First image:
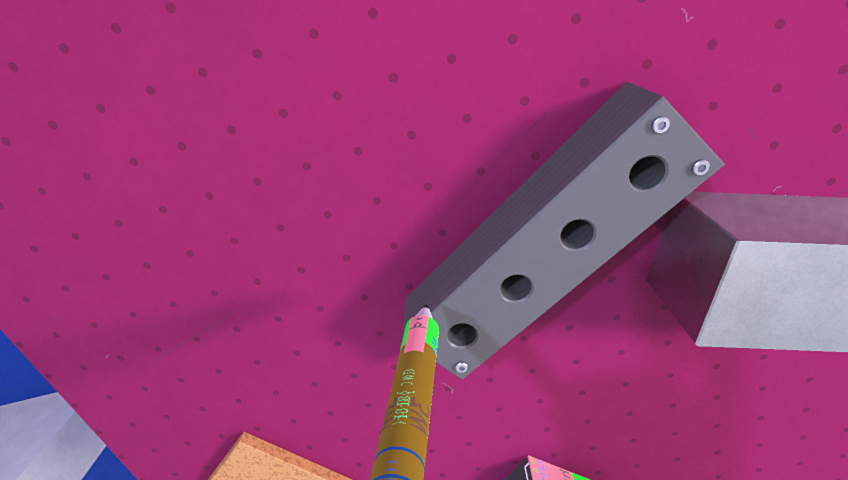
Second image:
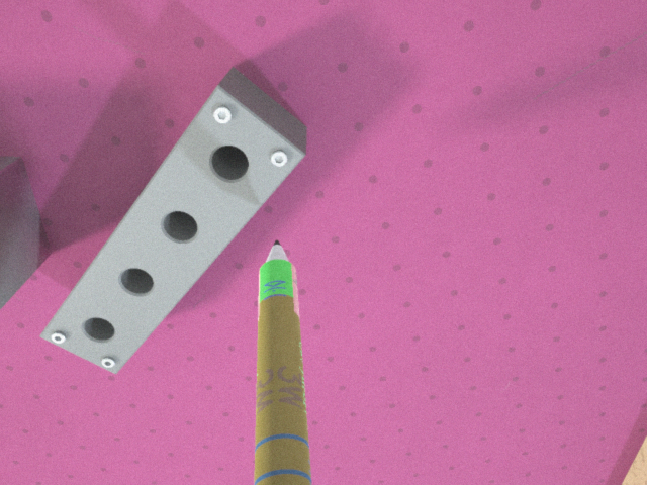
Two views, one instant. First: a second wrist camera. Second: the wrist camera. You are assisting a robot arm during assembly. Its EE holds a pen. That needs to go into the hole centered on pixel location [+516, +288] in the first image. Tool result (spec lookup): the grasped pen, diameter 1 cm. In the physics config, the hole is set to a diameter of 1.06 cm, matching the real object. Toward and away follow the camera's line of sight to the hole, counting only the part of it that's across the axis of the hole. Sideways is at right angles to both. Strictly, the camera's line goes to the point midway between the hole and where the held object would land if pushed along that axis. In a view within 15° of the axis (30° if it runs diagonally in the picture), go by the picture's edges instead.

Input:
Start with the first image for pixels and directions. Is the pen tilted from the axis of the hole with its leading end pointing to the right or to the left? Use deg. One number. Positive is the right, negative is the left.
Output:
3
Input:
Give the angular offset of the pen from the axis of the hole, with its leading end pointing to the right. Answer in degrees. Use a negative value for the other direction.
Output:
3
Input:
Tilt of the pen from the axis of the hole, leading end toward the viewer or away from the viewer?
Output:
Away
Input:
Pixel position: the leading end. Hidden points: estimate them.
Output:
(426,306)
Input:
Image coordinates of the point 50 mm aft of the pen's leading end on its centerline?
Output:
(407,415)
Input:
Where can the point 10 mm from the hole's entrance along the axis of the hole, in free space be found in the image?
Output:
(521,306)
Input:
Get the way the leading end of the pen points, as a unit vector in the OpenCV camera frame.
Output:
[0.09, -0.35, 0.93]
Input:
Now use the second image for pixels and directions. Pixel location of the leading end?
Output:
(276,241)
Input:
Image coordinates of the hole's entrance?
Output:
(179,227)
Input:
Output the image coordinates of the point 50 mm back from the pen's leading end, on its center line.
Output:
(280,384)
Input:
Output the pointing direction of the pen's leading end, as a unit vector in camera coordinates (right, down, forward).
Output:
[-0.09, -0.61, 0.79]
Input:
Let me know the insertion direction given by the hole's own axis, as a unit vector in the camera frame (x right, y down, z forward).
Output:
[-0.02, -0.51, 0.86]
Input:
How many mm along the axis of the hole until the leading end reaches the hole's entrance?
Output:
9.9 mm
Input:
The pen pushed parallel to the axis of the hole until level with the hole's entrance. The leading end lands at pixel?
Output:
(279,225)
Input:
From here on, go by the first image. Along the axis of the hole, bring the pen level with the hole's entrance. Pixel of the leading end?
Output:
(426,289)
